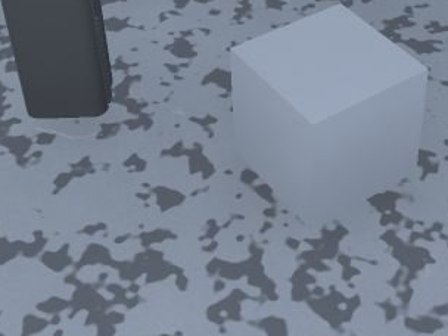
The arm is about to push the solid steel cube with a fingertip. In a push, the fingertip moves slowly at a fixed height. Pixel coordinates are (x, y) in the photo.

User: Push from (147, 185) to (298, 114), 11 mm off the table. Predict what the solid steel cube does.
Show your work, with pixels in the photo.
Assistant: In the photo, it goes mostly right.
The center of mass is at (326, 112). Projected to the push's height, it's at (325, 120).
The push's line passes above the center of mass.
Pushing right, above the center of mass, turns it clockwise.
Answer: It slides, and turns clockwise by about 30° (seen from above).
